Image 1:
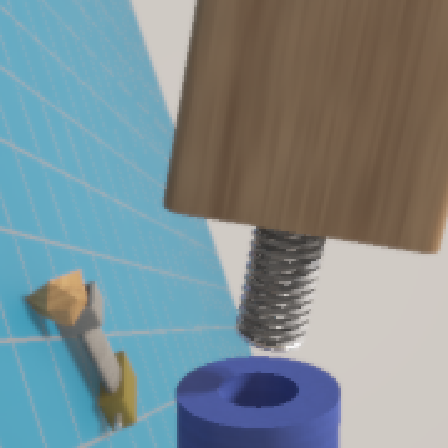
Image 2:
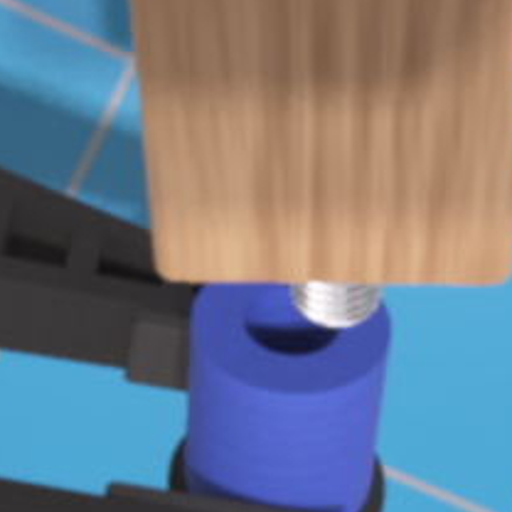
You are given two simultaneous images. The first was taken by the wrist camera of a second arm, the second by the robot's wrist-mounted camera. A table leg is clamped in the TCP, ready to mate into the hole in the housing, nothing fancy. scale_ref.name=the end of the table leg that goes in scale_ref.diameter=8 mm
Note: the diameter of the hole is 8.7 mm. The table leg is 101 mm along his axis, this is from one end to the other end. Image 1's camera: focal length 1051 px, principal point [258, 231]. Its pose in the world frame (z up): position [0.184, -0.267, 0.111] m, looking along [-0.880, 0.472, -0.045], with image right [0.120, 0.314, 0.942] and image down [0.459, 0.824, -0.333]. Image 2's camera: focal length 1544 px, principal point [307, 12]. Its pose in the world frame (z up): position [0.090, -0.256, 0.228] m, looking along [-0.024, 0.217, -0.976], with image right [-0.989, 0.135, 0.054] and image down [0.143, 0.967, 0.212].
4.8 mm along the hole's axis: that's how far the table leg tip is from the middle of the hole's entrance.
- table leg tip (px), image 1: [269, 335]
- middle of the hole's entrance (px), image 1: [258, 389]
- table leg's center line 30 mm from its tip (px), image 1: [321, 68]
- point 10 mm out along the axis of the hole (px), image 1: [258, 302]
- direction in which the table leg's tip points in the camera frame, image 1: [-0.17, 0.91, 0.37]
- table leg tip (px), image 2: [336, 292]
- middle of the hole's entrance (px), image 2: [291, 320]
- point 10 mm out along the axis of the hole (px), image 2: [300, 232]
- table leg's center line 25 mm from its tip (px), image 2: [335, 82]
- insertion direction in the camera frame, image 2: [-0.08, 0.85, 0.52]
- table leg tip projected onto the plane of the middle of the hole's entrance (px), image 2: [332, 333]
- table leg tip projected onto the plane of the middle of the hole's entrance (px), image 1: [269, 375]

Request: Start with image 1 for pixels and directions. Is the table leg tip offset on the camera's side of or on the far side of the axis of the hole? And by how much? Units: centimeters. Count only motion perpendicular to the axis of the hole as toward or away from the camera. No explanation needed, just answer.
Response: far side, 0.36 cm

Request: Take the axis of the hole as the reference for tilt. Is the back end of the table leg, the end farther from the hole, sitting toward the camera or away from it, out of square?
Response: Toward the camera

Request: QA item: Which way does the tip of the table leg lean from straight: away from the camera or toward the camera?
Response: The tip leans 5° away from the camera.

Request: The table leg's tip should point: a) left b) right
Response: b

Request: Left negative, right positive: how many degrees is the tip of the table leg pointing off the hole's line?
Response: -10°
